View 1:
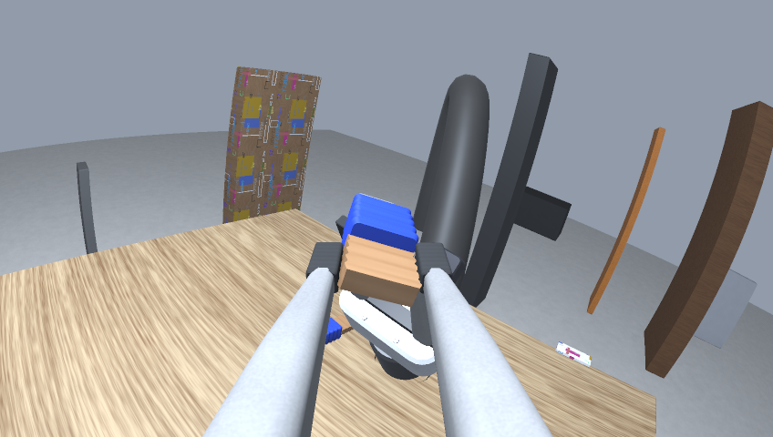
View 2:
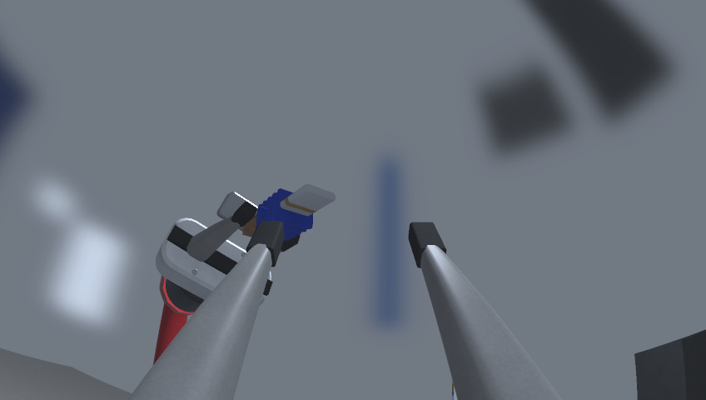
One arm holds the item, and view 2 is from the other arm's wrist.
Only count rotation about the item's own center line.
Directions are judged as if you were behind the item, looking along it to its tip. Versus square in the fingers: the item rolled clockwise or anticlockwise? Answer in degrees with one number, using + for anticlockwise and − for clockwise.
-18
